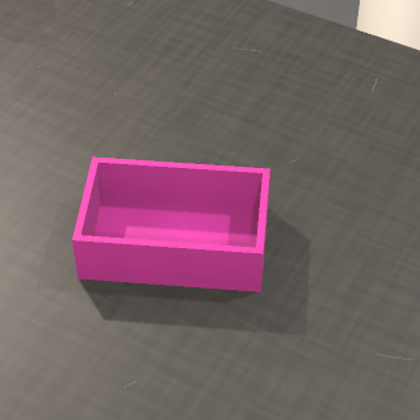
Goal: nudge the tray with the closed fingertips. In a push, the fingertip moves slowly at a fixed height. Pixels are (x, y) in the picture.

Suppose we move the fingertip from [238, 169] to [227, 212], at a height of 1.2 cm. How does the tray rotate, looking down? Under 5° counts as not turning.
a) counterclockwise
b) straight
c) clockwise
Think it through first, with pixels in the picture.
In the picture, it goes mostly down.
The center of mass is at [175, 228].
The push's line passes right of the center of mass.
Pushing down, right of the center of mass, turns it clockwise.
Answer: c
